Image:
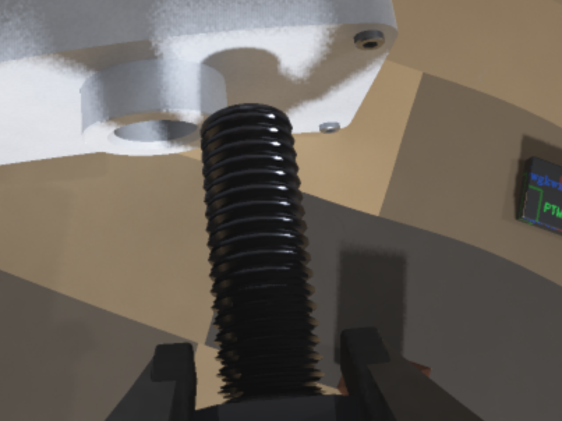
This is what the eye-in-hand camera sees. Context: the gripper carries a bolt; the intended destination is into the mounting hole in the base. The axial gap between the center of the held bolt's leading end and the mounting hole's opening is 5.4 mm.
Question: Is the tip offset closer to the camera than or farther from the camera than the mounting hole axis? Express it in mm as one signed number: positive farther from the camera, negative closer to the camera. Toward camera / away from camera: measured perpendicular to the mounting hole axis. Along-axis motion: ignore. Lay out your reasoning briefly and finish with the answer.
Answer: Tip at [245, 127], mounting hole at [155, 135]
Gap along the axis ≈ 5.4 mm
Pushed straight in, it lands at [242, 97]
Its miss has a component of 31.2 px closer to the camera
Scale that way ≈ 1.71 px/mm
Offset = 31.2 / 1.71 = 18.2 mm
Answer: -18.2
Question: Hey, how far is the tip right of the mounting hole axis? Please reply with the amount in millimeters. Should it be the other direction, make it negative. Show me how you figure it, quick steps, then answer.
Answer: Tip at [245, 127], mounting hole at [155, 135]
Gap along the axis ≈ 5.4 mm
Pushed straight in, it lands at [242, 97]
Its miss has a component of 88.9 px right
Scale that way ≈ 5.4 px/mm
Offset = 88.9 / 5.4 = 16.5 mm
Answer: 16.5
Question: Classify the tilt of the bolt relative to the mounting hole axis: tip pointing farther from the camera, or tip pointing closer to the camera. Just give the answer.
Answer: farther
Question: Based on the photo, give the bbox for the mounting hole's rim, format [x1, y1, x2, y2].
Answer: [114, 122, 197, 147]
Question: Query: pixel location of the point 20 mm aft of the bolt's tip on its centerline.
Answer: [257, 236]
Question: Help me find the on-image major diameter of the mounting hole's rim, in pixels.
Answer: 84
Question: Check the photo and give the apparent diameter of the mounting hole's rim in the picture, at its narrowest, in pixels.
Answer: 25
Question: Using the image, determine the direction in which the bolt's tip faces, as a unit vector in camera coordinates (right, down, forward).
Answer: [-0.06, -0.95, 0.32]
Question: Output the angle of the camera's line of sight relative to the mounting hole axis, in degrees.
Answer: 73
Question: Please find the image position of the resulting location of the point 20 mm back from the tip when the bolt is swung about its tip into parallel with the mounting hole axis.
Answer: [256, 244]
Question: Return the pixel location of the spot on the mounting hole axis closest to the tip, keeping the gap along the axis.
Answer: [157, 161]
